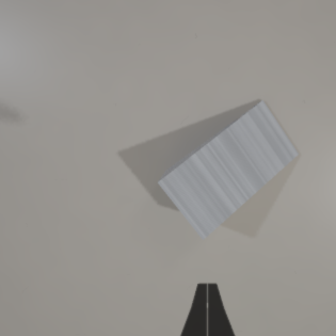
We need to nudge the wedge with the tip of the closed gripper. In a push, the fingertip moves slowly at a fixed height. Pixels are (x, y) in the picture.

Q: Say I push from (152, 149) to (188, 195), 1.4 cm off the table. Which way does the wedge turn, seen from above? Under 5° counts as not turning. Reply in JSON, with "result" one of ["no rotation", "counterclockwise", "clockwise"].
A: {"result": "counterclockwise"}
